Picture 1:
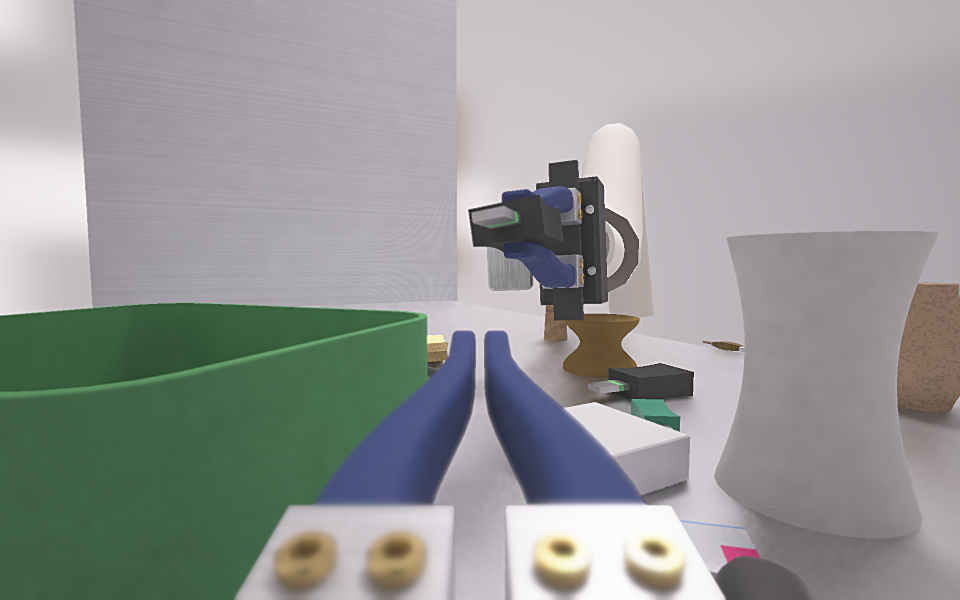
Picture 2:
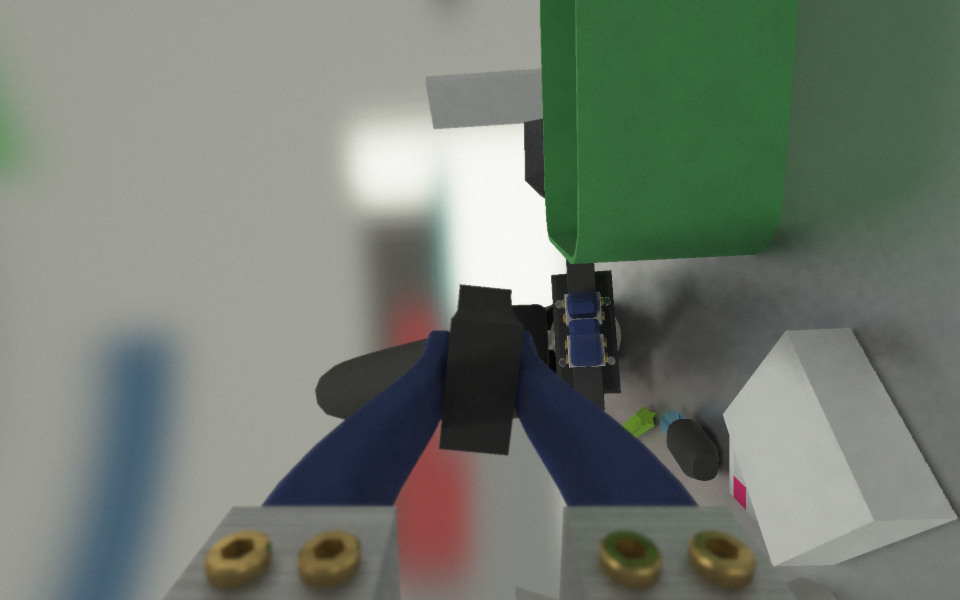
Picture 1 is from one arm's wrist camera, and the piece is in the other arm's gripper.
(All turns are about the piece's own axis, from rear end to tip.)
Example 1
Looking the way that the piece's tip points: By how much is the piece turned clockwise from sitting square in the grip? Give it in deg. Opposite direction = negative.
+5.9
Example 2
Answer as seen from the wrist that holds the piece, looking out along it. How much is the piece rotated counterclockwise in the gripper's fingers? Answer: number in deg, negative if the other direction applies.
-5.9
